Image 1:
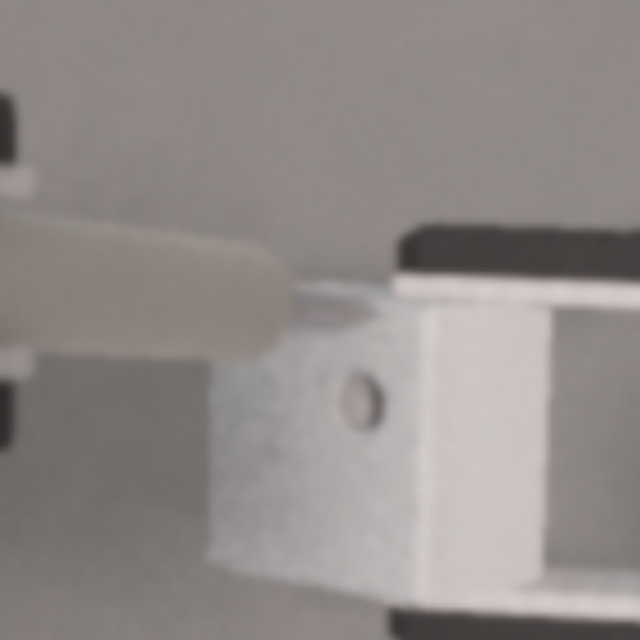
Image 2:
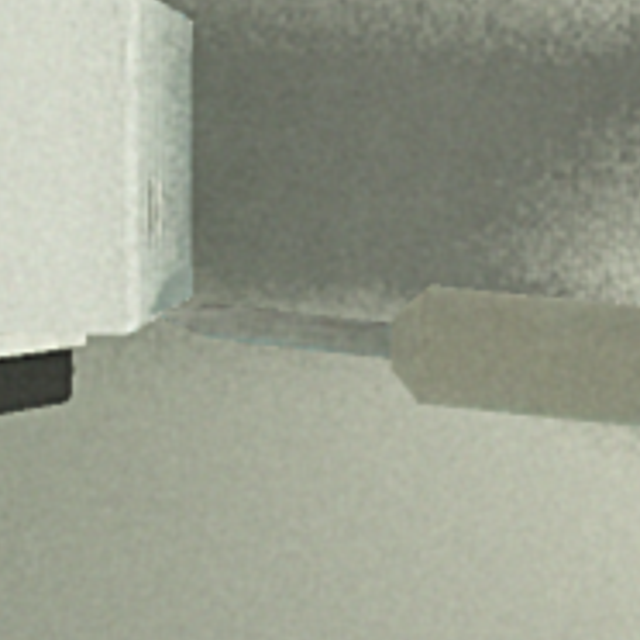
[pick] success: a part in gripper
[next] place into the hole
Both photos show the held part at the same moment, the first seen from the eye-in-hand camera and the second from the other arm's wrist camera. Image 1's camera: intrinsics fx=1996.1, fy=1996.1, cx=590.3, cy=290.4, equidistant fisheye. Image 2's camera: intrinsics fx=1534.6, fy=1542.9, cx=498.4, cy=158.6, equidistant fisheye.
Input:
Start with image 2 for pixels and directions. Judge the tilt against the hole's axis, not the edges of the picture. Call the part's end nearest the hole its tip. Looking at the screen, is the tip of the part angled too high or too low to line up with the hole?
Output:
Too high
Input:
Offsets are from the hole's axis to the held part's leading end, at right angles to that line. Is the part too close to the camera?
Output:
Yes.
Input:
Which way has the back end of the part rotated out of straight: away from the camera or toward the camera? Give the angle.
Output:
Toward the camera, 8°
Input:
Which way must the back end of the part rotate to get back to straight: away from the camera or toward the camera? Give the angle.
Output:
Away from the camera, 8°
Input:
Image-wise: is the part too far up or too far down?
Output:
Too far down
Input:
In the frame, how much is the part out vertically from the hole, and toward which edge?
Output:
7 mm, toward the bottom edge
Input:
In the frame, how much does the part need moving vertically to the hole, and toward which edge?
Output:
7 mm, toward the top edge
